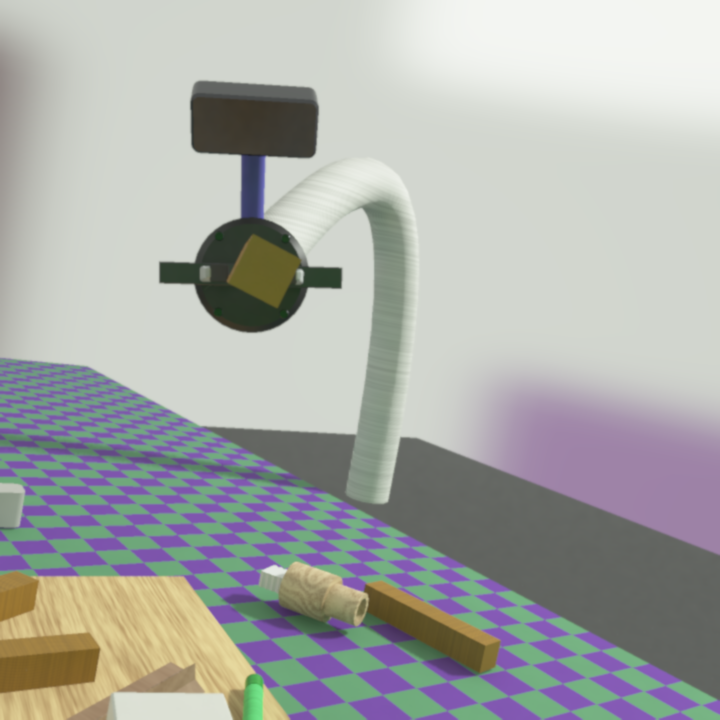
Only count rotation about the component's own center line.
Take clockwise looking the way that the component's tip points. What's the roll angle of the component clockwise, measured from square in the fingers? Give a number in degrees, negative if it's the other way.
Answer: -26
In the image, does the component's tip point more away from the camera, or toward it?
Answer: Toward
